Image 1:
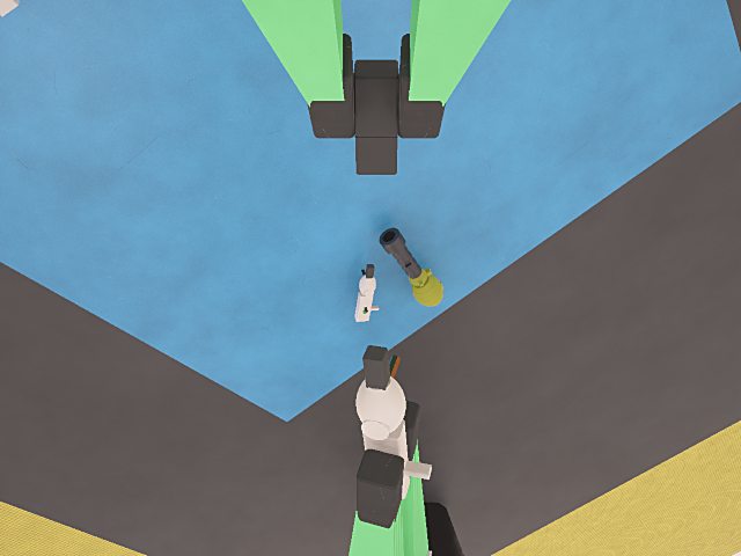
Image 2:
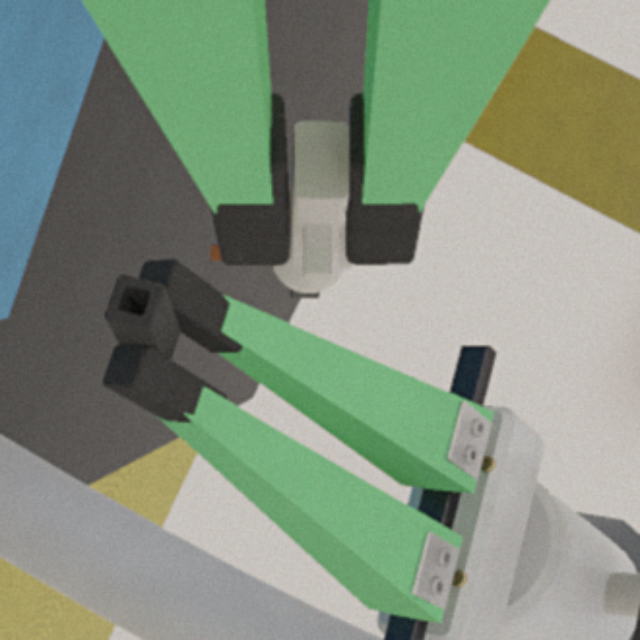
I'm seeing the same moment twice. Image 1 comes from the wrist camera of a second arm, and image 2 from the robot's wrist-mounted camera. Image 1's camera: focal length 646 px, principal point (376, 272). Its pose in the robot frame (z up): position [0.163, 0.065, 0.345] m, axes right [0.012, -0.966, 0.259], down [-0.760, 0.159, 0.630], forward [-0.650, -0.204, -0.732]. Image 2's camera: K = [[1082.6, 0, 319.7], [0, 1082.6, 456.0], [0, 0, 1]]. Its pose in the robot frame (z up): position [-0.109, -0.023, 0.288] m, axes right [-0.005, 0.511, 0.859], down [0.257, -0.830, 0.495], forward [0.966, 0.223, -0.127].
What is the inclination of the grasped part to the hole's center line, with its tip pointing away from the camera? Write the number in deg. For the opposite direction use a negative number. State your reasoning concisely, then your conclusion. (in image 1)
Tip at (374, 353)
30 mm back along its center line: (385, 439)
If it were straight, that would be at (375, 431)
The difference has a component of 8.5 px closer to the camera
At about 3.32 px/mm, that's 8.5 / 3.32 = 2.6 mm
Its rear end leans asin(2.6 / 30) = 5° that way, so its tip points farther from the camera
Answer: +5

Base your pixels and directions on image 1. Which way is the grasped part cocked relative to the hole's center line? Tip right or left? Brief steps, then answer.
Tip at (374, 353)
30 mm back along its center line: (385, 439)
If it were straight, that would be at (375, 431)
The difference has a component of 10.0 px right
At about 3.92 px/mm, that's 10.0 / 3.92 = 2.6 mm
Its rear end leans asin(2.6 / 30) = 5° that way, so its tip points left
Answer: left

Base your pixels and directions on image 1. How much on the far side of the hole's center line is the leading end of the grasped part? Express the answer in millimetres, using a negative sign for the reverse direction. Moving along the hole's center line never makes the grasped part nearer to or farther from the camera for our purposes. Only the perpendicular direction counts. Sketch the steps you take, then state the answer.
Image 1: tip at (374, 353), hole at (376, 165)
Image 2: tip at (304, 284), hole at (134, 300)
Let g be the gap along the axis, d the offset away from image 1's camera, and s the offset to the right in image 1
s ≈ -0.4 mm
In image 1 it looks 41.9 mm out along the axis: 0.85 g - 0.52 d = 41.9
In image 2 it looks -8.1 mm out along the axis: 0.41 g + 0.59 d - 0.7 s = -8.1
Solving: g = 28.5 mm, d = -34.0 mm
Answer: -34.0

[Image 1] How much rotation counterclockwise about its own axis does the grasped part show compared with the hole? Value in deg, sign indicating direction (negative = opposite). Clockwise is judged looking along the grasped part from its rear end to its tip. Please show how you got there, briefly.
Across its tip, its midline runs from (364, 351) to (385, 354)
Matched to the hole, that would run from (364, 353) to (385, 352)
So it's rolled about 16° counterclockwise
Answer: +16
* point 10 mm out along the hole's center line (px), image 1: (376, 200)
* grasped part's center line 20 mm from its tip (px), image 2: (310, 243)
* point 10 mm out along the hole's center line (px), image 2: (125, 279)
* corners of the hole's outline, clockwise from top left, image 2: (125, 285), (151, 291), (143, 316), (117, 309)
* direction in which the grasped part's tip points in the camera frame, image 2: [-0.06, 0.14, 0.99]
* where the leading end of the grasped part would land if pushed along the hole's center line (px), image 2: (307, 344)
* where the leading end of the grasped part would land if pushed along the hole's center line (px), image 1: (374, 256)
